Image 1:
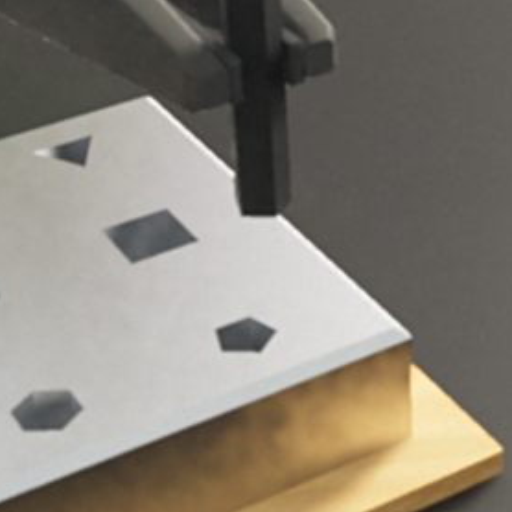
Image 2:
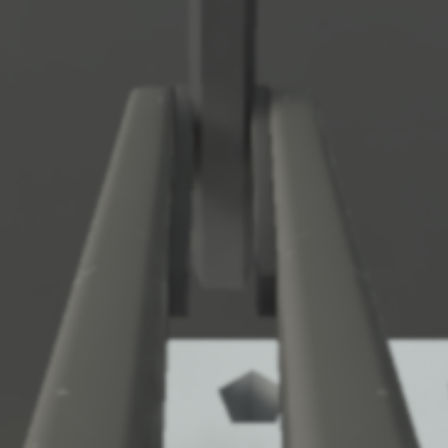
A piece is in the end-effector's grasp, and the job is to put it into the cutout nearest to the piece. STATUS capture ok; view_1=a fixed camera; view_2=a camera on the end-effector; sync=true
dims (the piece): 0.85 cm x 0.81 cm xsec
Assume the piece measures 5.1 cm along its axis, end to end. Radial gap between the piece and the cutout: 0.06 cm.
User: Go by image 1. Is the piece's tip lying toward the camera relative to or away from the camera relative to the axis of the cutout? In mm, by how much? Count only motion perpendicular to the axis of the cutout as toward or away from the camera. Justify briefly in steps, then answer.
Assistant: Image 1: tip at [261, 204], cutout at [244, 335]
Image 2: tip at [223, 268], cutout at [253, 398]
Let g be the gap along the axis, d the offset away from image 1's camera, and s the offset to the right in image 1
s ≈ 4.0 mm
In image 1 it looks 19.0 mm out along the axis: 0.8 g + 0.6 d - 0.01 s = 19.0
In image 2 it looks 15.7 mm out along the axis: 0.69 g - 0.66 d + 0.3 s = 15.7
Solving: g = 22.6 mm, d = 1.6 mm
=> away, 1.6 mm
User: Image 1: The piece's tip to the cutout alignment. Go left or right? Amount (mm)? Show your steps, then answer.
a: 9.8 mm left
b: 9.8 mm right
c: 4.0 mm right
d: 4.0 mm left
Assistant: Tip at [261, 204], cutout at [244, 335]
Gap along the axis ≈ 22.6 mm
Pushed straight in, it lands at [270, 328]
Its miss has a component of 25.7 px right
Scale that way ≈ 6.49 px/mm
Offset = 25.7 / 6.49 = 4.0 mm
=> d
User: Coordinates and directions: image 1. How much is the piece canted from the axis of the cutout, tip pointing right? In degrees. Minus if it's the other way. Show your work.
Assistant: Tip at [261, 204]
30 mm back along its center line: [250, 19]
If it were straight, that would be at [249, 20]
The difference has a component of 0.4 px right
At about 7.29 px/mm, that's 0.4 / 7.29 = 0.1 mm
Its upper end leans asin(0.1 / 30) = 0° that way
=> 0
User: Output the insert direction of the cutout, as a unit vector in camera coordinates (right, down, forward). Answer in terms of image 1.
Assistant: [0.03, 0.84, 0.54]
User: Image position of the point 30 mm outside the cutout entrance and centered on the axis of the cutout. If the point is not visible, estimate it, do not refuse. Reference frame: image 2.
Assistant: [255, 226]
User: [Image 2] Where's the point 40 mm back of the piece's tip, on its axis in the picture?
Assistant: [222, 12]
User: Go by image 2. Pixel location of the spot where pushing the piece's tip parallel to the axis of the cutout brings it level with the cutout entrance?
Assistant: [223, 396]
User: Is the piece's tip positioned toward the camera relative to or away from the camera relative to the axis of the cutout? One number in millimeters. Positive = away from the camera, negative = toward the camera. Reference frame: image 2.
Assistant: 0.3
